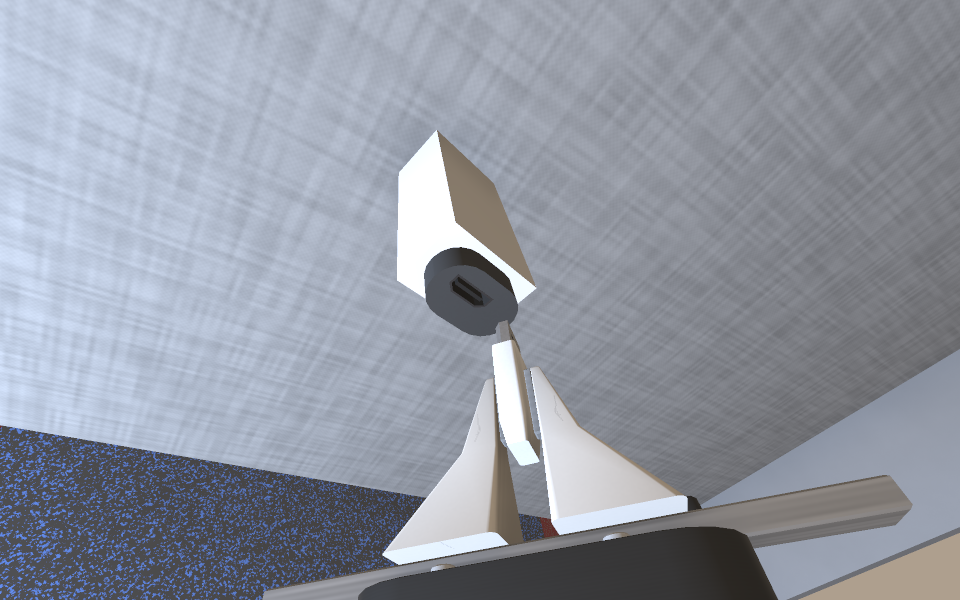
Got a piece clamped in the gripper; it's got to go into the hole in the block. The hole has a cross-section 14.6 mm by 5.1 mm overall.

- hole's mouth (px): x=469, y=293
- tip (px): x=506, y=335
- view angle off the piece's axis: 48.2°
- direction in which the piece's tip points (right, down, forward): [-0.06, -0.68, 0.73]
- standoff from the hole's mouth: 11 mm
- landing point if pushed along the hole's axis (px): x=500, y=313
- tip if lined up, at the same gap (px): x=473, y=315
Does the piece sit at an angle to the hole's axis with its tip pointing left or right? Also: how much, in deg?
right, 5.3°
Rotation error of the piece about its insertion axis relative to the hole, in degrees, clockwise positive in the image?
+24.7
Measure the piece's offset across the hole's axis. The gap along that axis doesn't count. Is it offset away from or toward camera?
Away
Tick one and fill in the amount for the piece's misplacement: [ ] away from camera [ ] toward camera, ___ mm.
Away from camera, 12 mm
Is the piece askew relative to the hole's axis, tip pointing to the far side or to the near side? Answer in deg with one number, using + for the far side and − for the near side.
-3.1
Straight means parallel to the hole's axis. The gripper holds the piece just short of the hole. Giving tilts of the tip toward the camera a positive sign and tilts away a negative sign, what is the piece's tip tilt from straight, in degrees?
+3.1°
